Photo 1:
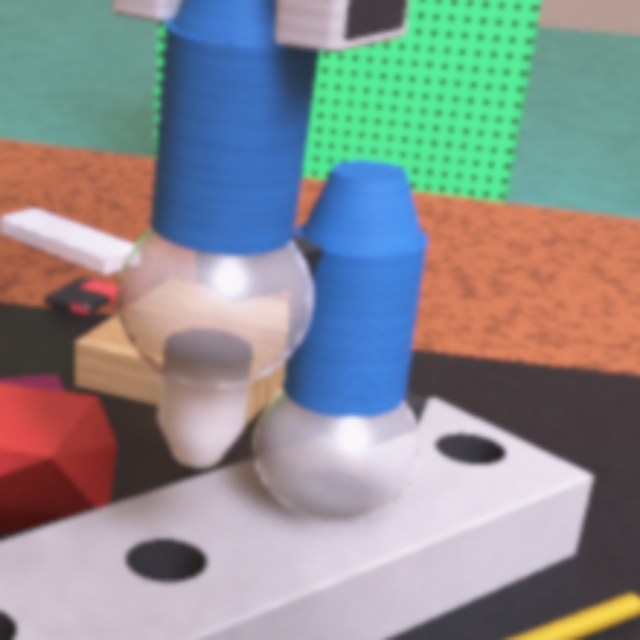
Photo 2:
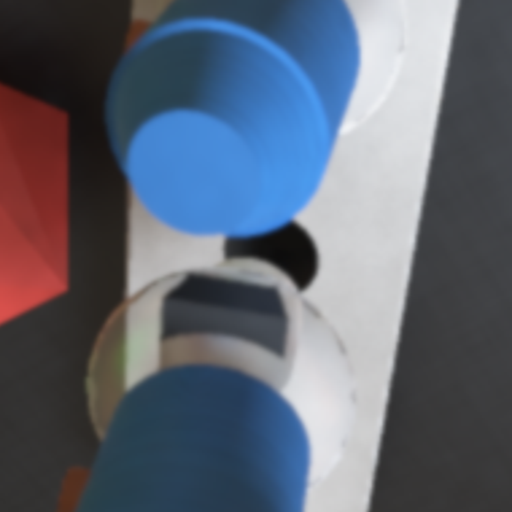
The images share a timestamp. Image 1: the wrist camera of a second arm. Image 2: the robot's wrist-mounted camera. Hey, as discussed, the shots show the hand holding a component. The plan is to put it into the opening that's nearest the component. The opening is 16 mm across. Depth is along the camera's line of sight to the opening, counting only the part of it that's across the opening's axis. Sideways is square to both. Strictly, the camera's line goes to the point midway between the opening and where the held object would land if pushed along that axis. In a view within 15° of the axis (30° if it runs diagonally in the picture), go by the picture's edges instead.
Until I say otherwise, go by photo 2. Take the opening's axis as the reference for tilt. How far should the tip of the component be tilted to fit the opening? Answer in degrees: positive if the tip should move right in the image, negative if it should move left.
+3°
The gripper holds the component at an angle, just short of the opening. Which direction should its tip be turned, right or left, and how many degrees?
Right, 3 degrees
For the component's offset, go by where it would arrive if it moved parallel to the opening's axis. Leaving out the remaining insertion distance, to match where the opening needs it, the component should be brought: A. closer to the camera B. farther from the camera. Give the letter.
B
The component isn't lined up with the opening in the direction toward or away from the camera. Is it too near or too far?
Too near
